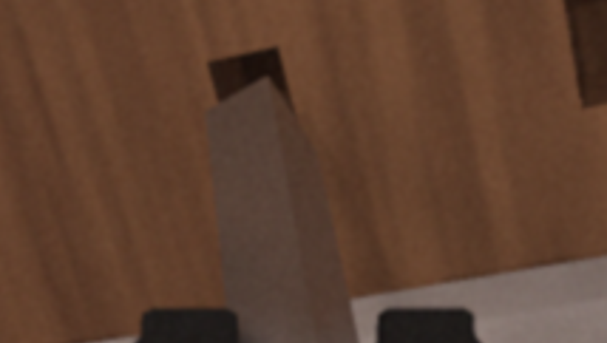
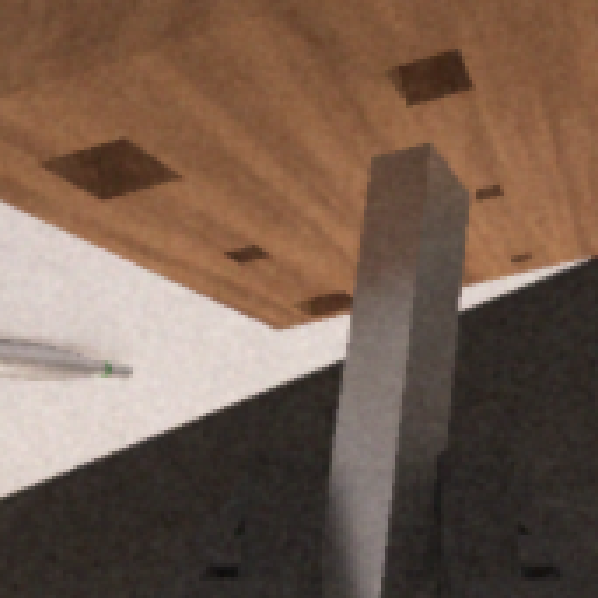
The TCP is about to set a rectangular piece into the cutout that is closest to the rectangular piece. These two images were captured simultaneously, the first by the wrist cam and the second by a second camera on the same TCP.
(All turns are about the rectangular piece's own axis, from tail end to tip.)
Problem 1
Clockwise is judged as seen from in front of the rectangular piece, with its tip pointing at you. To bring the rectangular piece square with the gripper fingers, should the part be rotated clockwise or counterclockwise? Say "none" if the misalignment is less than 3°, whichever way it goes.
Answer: Counterclockwise

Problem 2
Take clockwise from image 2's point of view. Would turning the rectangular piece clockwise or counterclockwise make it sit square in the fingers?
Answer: Clockwise

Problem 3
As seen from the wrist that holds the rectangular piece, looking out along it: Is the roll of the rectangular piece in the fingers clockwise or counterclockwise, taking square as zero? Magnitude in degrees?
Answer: 29.1° counterclockwise

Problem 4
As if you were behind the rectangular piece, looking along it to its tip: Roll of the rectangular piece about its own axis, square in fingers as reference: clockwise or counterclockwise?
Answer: Counterclockwise
